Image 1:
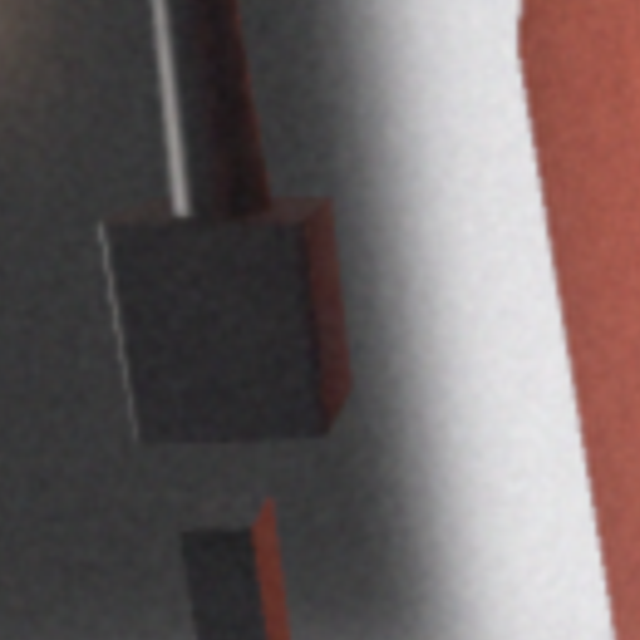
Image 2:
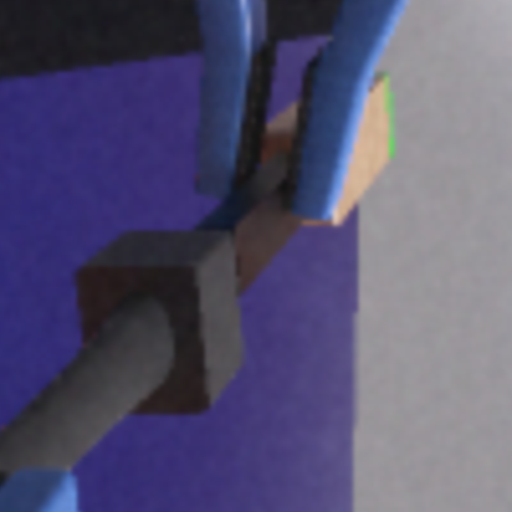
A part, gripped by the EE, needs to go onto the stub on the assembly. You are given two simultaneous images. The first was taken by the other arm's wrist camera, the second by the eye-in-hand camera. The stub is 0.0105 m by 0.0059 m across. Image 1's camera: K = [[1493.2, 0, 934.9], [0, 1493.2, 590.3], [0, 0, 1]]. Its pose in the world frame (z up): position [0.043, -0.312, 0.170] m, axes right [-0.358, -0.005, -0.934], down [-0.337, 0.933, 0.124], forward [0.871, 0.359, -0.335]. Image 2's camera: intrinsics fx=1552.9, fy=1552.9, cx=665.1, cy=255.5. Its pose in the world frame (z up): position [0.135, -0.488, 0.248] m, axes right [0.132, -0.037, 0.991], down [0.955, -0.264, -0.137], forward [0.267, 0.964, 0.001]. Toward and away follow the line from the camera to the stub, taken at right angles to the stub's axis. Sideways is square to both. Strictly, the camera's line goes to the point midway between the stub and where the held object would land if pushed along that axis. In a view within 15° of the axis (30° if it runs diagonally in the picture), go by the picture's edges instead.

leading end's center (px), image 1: [252, 414]
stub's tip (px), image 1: [227, 511]
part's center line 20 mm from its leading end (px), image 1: [221, 189]
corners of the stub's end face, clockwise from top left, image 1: [203, 496], [271, 493], [252, 527], [179, 531]
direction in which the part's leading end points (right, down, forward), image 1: [-0.03, 0.94, 0.35]
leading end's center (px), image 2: [183, 299]
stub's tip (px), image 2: [216, 262]
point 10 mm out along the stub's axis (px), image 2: [197, 282]
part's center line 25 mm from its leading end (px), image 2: [126, 358]
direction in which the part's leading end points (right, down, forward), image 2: [-0.01, -0.27, 0.96]
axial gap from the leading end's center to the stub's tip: 8.3 mm
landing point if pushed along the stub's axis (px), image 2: [199, 282]
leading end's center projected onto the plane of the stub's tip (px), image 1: [264, 501]
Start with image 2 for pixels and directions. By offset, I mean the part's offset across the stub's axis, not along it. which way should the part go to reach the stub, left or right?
right
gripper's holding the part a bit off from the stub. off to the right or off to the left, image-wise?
to the left
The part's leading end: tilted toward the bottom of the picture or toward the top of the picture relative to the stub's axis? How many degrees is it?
0°
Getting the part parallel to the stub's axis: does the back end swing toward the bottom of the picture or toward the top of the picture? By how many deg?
0°
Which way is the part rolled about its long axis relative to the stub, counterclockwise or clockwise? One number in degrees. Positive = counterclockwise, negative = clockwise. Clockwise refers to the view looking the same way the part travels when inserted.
0
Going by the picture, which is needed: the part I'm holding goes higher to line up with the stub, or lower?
higher
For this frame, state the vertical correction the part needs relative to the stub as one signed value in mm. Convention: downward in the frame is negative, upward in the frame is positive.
+2.9 mm
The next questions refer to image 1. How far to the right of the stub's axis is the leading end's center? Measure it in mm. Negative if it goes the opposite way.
3.2
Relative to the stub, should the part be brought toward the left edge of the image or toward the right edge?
It should be brought toward the left edge.
